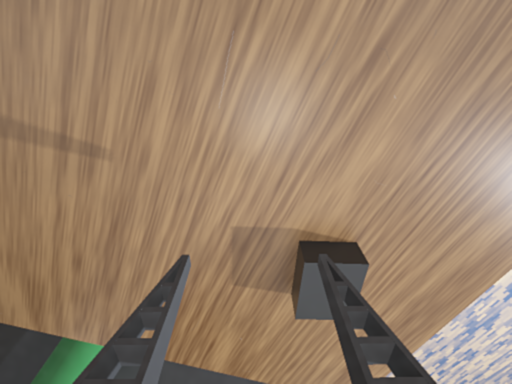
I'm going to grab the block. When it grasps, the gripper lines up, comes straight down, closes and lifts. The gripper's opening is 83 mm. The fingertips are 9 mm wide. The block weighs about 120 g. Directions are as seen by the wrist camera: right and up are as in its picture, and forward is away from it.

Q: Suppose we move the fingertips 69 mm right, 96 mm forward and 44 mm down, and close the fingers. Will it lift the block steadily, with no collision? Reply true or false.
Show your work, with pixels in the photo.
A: Open fingertips: (281, 277) and (362, 277)
Their height above the table: 9 mm
Way in: clear.
The fingers overlap it by 23 mm from their tips.
Width at the pads: 57 mm
Once gripped, the pads press on it head-on.
Weight: about 120 g
Center of mass: (325, 281), 3 mm horizontally from the middle of where it's gripped
The pads can hold that.
Answer: true

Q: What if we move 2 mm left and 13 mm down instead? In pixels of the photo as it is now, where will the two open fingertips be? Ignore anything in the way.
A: (187, 280) and (315, 279)

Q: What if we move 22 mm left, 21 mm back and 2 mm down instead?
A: (142, 272) and (288, 271)

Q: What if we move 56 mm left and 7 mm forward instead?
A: (109, 257) and (232, 256)

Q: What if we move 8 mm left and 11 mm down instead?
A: (177, 276) and (305, 275)
